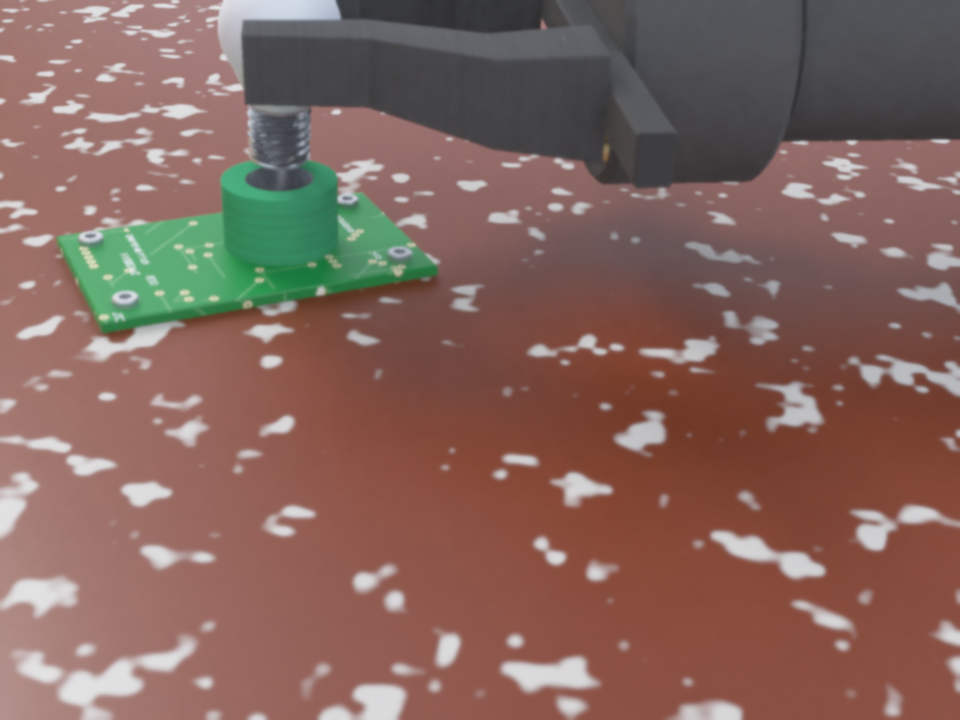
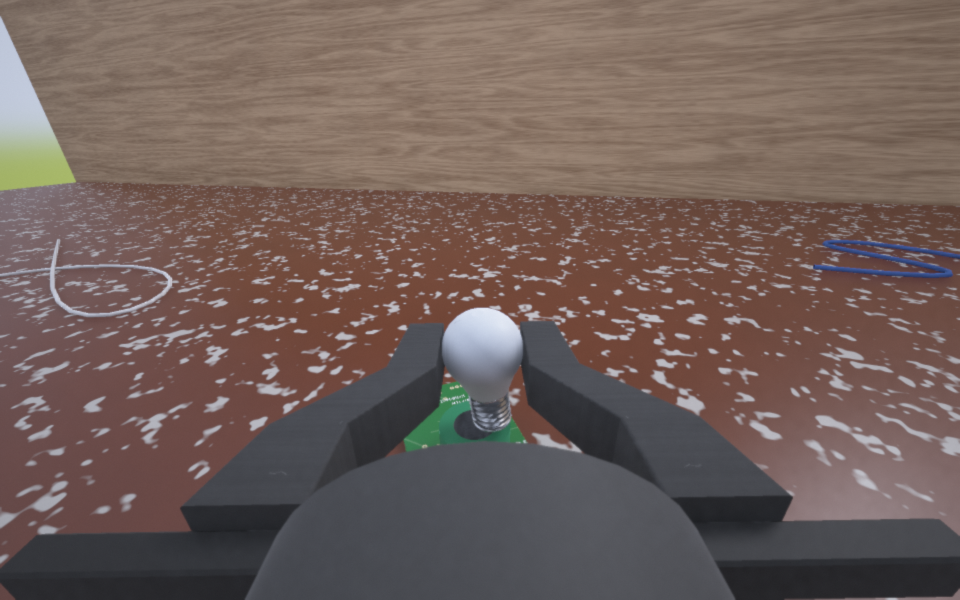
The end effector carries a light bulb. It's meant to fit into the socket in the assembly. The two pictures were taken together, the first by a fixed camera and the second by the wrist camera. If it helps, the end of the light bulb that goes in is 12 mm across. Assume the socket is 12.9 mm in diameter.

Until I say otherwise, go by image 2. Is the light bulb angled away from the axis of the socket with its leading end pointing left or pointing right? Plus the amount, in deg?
right, 6 degrees

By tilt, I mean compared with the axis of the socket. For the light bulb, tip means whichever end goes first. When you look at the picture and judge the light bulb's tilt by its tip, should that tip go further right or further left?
The tip should go further left.

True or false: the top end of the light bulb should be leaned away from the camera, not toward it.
True

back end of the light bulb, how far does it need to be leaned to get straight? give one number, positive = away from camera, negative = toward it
+2°
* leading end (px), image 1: (279, 157)
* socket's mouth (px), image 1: (279, 178)
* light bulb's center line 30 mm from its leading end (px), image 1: (280, 6)
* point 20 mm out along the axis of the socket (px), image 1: (275, 75)
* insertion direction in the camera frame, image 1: [-0.04, 0.87, 0.49]
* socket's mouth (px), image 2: (474, 423)
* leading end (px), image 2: (492, 418)
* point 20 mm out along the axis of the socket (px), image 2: (472, 369)
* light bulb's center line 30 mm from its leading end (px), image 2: (480, 335)
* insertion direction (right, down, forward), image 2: [0.02, 0.91, 0.42]
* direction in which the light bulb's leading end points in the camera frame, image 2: [0.12, 0.88, 0.45]
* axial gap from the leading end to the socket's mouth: 0.0021 m
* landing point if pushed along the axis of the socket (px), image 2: (492, 423)
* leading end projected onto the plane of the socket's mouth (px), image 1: (279, 167)
